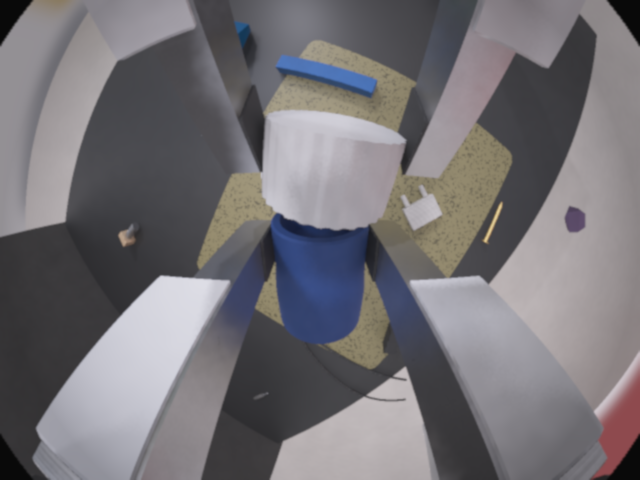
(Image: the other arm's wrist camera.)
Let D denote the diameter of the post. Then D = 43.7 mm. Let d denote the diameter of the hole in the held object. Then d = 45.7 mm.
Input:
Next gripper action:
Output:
Tilt the held object's tail end 9 degrees left and 7 degrees farther from the camera, pivoting on its leading end. Move the held object 2 mm left and 2 mm farther from the camera. Then push it straight on.
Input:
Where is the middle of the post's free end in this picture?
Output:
(319, 217)
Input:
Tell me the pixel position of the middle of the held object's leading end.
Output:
(324, 192)
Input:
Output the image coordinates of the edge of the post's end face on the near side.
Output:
(319, 242)
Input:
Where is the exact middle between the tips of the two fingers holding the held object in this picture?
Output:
(332, 152)
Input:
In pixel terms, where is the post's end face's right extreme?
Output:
(366, 217)
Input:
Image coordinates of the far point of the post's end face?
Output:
(320, 199)
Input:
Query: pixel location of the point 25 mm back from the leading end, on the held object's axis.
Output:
(335, 134)
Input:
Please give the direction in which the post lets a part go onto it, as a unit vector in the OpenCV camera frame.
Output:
[0.00, 0.85, 0.53]
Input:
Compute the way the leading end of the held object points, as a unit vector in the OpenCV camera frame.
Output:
[-0.15, 0.77, 0.62]
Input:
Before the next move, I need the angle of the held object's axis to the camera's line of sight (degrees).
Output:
64 degrees
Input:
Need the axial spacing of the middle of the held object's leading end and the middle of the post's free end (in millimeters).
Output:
12 mm
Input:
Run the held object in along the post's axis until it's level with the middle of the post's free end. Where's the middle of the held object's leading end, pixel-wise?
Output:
(324, 218)
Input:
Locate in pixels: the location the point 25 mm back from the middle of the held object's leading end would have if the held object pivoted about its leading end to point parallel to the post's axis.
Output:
(324, 132)
